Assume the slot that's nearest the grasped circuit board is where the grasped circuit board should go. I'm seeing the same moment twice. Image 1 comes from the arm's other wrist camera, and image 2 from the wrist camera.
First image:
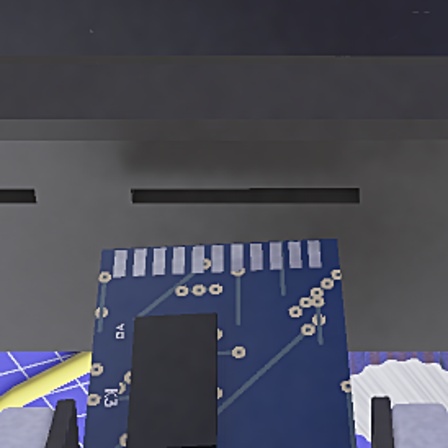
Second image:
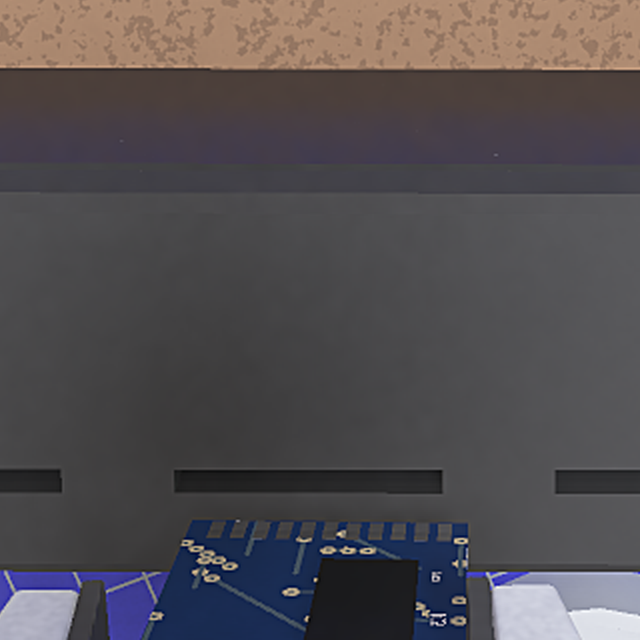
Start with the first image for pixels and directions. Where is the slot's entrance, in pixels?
x=245, y=196
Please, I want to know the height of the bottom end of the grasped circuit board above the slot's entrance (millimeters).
8.5 mm
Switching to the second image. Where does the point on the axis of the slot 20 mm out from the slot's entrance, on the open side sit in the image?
x=295, y=581
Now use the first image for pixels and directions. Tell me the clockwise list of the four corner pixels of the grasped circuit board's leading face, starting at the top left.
x=102, y=248, x=337, y=236, x=336, y=247, x=103, y=258
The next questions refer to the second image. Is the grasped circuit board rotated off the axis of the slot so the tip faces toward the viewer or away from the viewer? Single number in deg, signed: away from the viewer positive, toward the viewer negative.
1
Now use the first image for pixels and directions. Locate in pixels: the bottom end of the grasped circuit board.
x=220, y=247
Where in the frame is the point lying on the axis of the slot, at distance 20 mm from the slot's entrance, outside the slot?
x=238, y=340
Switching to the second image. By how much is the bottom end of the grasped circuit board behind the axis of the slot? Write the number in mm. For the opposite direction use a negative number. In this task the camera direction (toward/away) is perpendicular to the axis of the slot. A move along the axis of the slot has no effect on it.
0.5
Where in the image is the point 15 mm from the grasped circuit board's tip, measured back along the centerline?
x=312, y=607
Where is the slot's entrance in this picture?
x=308, y=481
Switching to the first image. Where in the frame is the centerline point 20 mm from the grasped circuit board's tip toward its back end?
x=220, y=411
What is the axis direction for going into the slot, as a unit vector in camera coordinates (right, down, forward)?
[-0.01, -0.55, 0.83]
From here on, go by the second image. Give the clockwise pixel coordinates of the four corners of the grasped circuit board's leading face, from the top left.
x=192, y=519, x=467, y=522, x=467, y=539, x=193, y=536
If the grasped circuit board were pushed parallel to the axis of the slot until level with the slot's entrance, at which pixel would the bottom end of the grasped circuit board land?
x=333, y=489
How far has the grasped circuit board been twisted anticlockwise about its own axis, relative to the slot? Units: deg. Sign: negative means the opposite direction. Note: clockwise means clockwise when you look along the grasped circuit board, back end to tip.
1
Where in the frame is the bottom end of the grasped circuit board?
x=329, y=529
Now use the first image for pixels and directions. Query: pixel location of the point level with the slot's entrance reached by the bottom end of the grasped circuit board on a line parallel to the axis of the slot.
x=224, y=190
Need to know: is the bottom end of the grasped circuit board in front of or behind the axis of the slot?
In front
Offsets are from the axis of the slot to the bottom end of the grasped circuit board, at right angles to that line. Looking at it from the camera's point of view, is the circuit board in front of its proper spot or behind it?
front
